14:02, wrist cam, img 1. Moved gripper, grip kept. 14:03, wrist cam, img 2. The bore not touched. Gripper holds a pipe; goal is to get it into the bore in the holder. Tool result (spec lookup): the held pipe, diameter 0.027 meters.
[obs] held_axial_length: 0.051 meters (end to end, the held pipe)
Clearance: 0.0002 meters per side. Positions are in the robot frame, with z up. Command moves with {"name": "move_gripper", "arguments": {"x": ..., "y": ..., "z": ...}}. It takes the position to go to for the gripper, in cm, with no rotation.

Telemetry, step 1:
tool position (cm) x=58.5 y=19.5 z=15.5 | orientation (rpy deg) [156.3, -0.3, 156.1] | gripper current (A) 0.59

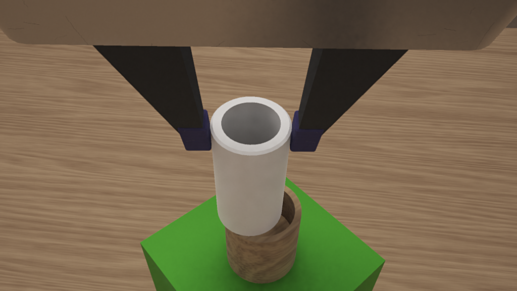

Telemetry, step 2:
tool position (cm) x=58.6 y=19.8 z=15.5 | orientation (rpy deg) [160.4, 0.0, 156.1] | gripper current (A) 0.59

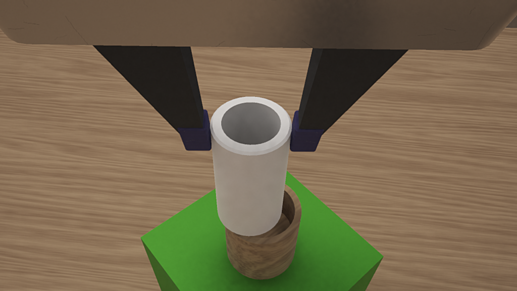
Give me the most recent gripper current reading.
0.59 A
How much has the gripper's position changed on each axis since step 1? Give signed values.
x=0.1 y=0.3 z=0.0
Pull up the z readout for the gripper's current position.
15.5 cm
